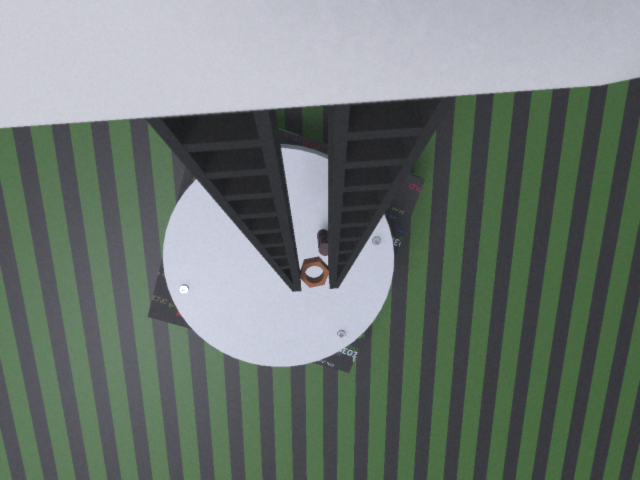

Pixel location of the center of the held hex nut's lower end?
x=314, y=269
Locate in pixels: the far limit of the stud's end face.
x=326, y=256
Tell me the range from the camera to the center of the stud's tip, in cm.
19.3 cm
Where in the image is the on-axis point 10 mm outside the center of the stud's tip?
x=326, y=256
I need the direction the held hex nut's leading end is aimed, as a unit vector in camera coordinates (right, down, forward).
[-0.04, -0.35, 0.93]
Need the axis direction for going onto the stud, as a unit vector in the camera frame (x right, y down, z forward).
[-0.03, -0.27, 0.96]
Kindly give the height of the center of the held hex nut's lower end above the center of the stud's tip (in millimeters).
22.9 mm
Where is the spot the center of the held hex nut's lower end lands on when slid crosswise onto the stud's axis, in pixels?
x=328, y=267
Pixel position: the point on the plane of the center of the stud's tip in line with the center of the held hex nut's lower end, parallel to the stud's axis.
x=312, y=250
